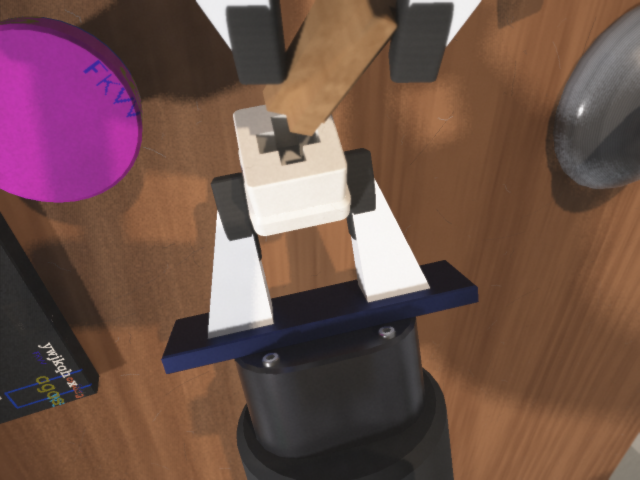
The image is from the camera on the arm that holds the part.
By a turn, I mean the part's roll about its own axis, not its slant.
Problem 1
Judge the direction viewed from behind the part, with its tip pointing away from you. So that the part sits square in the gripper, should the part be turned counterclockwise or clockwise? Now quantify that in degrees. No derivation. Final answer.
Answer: 15° clockwise
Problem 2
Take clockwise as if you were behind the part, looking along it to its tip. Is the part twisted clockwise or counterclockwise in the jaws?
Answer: counterclockwise
